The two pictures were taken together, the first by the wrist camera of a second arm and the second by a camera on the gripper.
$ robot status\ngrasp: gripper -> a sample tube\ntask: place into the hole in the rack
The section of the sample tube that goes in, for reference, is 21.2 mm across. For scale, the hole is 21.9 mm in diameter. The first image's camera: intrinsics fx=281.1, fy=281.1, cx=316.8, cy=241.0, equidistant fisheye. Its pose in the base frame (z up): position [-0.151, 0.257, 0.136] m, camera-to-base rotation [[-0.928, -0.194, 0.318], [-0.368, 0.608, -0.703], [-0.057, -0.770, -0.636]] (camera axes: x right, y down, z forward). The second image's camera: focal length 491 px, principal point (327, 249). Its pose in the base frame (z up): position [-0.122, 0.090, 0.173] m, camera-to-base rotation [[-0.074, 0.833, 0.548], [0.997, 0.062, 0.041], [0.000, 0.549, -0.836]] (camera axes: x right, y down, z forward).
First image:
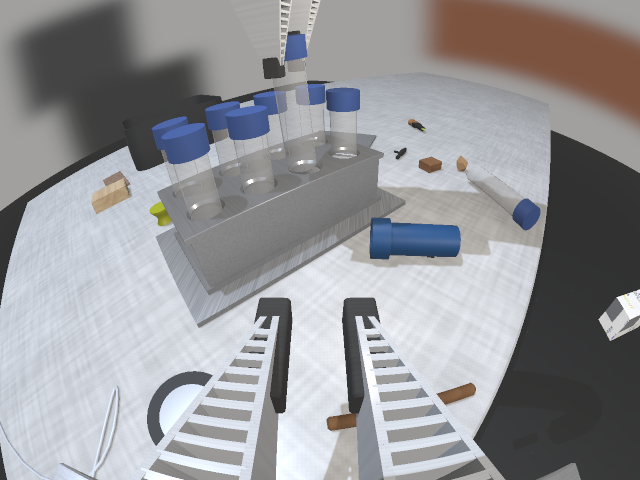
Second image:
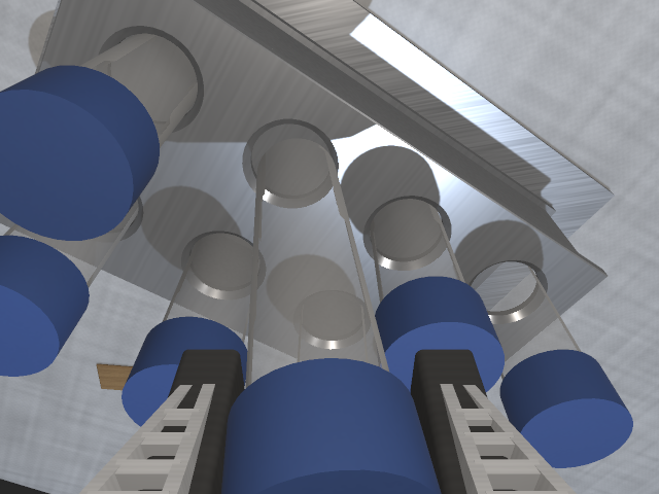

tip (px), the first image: (302, 165)
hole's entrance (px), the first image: (305, 166)
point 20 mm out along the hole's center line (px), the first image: (303, 141)
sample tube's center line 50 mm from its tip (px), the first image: (292, 101)
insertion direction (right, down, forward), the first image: [0.06, 0.77, 0.64]
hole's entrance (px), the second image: (290, 166)
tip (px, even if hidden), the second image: (296, 174)
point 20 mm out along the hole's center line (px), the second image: (285, 200)
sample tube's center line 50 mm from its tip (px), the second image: (308, 290)
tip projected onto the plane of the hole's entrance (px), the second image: (296, 172)
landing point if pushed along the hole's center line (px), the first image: (302, 167)
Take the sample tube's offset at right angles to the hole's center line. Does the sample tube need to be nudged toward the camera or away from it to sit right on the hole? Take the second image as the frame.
Toward it
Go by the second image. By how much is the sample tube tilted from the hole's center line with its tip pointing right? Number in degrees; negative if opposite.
-6
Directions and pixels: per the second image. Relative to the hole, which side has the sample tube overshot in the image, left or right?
Right
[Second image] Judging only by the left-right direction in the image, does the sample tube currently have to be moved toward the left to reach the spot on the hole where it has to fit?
Yes
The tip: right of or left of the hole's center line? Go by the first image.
left
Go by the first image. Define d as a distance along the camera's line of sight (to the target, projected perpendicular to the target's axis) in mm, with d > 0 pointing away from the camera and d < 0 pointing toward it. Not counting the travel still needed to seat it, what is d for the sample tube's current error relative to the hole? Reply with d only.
-0.9
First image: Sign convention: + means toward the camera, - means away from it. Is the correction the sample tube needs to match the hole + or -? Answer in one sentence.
The correction is -.
